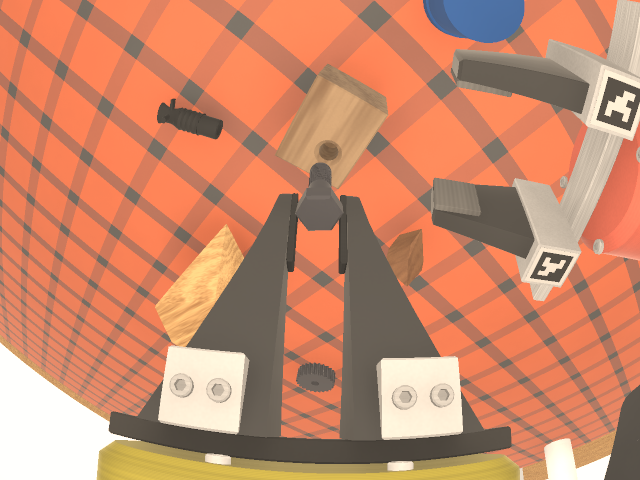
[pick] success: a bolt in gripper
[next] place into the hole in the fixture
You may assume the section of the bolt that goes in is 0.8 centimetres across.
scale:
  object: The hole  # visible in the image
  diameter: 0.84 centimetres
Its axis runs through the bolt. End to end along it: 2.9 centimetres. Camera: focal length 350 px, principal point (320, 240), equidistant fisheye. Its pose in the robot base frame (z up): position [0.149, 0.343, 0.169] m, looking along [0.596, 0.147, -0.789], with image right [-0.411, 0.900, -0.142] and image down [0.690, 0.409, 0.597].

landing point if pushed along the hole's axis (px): (328, 149)
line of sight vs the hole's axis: 24°
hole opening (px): (328, 153)
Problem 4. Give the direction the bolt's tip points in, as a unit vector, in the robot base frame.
[0.05, -0.12, -0.99]
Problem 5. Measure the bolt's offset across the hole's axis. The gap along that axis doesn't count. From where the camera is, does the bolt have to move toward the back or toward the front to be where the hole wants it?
back
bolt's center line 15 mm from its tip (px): (319, 191)
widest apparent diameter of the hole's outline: 20 px
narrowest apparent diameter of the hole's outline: 18 px
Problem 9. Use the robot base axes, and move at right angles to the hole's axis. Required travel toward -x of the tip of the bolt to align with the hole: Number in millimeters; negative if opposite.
-1.7
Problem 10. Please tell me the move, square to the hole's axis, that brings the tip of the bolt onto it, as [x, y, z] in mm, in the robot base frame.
[1.7, 0.8, 0.0]
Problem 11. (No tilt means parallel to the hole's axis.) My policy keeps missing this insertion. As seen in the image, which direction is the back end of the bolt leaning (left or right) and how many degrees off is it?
Right, 7 degrees
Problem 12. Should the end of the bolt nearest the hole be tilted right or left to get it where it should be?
right
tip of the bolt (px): (320, 171)
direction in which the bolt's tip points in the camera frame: [0.02, -0.61, 0.79]
